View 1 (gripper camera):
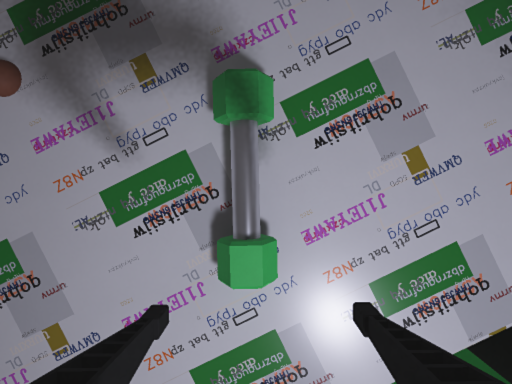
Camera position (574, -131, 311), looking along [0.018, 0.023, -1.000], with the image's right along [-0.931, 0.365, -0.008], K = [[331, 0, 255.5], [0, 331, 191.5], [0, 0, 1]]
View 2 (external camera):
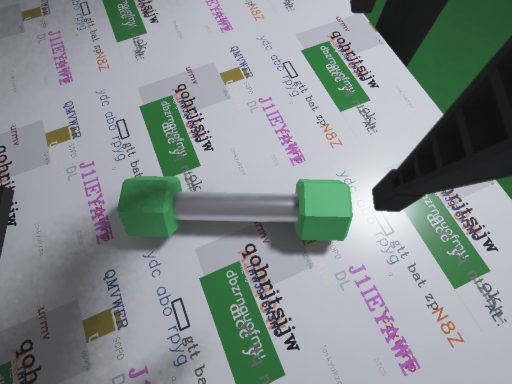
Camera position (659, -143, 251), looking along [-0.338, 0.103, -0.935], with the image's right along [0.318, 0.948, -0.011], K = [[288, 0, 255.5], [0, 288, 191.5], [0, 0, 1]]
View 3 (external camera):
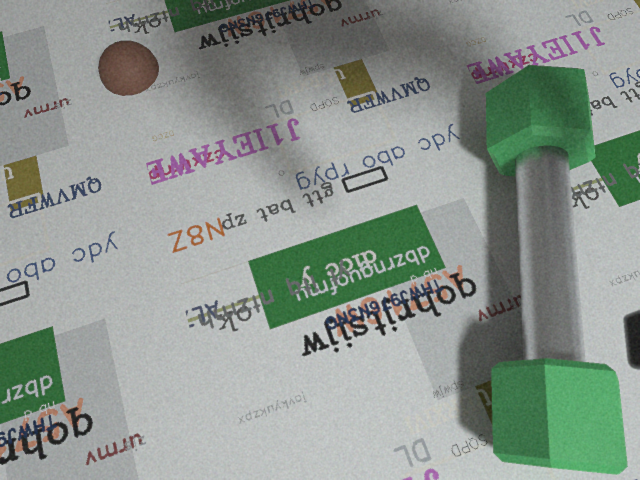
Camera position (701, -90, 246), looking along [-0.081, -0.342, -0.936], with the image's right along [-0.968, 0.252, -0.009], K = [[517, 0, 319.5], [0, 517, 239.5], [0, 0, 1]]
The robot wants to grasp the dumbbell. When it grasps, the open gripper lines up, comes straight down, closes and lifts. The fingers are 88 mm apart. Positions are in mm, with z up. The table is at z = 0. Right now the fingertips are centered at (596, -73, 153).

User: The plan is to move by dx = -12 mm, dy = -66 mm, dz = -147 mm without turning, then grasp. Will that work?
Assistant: Yes
